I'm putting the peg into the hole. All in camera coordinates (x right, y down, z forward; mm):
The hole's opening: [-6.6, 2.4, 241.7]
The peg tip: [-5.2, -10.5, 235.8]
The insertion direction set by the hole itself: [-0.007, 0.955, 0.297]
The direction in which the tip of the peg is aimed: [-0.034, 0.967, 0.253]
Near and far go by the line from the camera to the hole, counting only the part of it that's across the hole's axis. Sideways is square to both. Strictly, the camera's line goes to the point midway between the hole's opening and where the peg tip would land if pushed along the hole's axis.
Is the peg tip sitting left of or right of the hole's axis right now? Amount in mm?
Right, 1 mm

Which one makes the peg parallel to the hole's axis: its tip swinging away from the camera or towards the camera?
Away

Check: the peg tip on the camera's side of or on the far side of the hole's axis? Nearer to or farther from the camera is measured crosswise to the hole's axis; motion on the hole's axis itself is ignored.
Camera's side

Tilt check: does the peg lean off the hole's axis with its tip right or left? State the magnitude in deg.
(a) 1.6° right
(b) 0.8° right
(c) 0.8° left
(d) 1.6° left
d
